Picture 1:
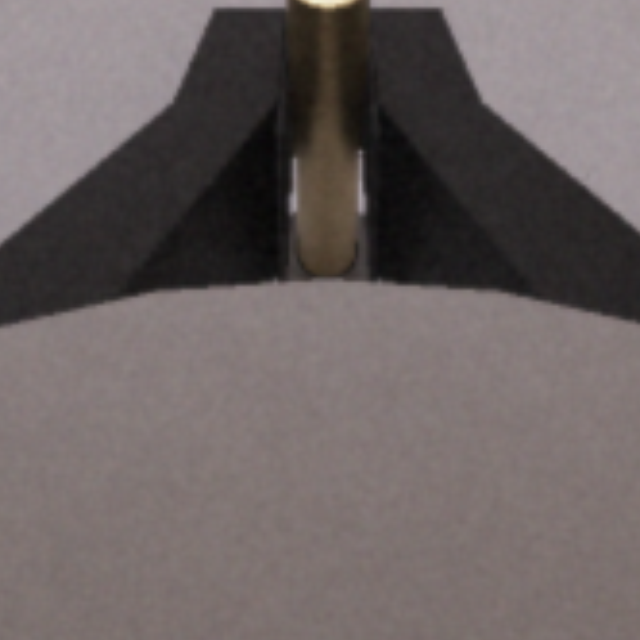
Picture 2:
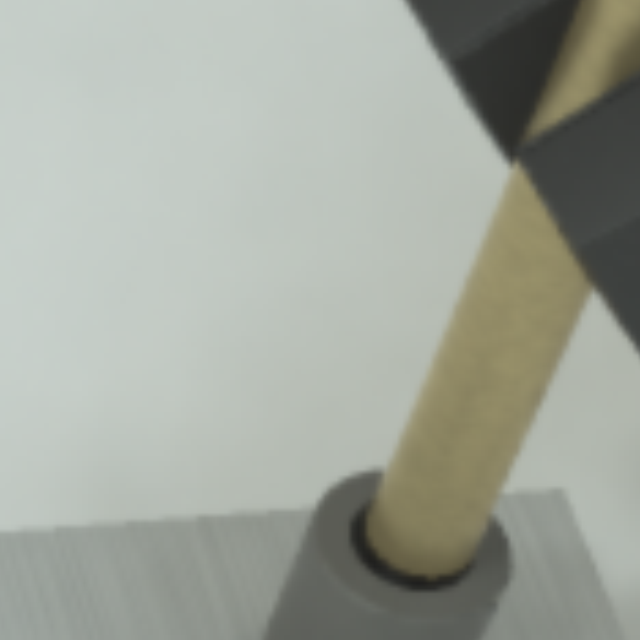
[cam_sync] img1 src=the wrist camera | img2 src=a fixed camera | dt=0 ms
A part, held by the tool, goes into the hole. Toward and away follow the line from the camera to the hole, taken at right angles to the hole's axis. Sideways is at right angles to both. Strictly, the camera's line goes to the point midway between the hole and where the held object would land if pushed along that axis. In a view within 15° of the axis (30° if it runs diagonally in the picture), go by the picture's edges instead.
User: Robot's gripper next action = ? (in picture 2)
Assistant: It's lined up and straight, so guide it straight in.
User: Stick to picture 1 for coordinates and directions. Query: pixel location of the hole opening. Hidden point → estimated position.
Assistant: [327, 248]
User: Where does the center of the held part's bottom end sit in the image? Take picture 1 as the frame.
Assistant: [326, 248]
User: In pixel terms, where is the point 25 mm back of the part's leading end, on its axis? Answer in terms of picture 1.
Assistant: [327, 184]
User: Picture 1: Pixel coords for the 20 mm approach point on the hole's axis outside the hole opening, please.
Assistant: [327, 199]
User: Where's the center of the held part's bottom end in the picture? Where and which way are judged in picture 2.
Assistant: [420, 533]
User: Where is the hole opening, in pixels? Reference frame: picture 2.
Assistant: [412, 542]
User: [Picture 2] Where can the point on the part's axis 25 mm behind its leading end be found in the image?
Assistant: [507, 332]
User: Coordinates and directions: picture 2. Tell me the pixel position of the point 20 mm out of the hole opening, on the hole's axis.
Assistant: [482, 384]
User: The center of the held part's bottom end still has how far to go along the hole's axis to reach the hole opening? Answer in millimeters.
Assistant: 1.1 mm
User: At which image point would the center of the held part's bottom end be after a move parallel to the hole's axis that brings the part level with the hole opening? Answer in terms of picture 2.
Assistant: [417, 541]
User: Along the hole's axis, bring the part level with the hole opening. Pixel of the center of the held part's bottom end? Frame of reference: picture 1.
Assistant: [326, 251]
